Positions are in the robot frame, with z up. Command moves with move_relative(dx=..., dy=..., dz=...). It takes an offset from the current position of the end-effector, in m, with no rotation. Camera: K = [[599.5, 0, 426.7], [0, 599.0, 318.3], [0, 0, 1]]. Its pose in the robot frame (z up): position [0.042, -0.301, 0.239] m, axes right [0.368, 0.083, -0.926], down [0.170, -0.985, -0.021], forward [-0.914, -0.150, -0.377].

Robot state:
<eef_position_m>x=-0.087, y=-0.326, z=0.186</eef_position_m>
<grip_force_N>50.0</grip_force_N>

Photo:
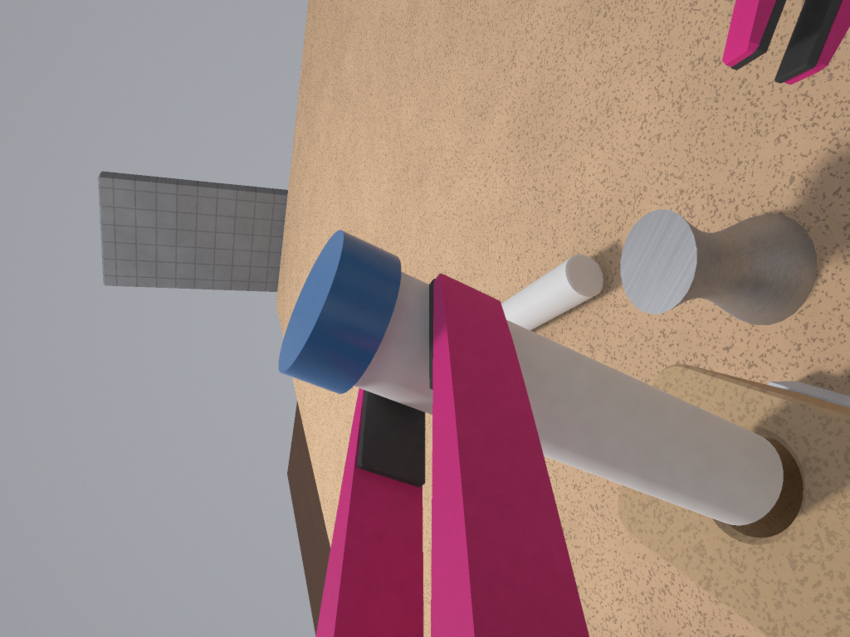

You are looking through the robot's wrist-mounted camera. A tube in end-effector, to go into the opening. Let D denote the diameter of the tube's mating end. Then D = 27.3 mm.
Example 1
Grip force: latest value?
50.0 N
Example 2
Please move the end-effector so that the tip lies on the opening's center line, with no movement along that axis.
move_relative(dx=-0.001, dy=-0.002, dz=0.000)
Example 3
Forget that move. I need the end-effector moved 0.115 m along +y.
move_relative(dx=0.000, dy=0.115, dz=0.000)
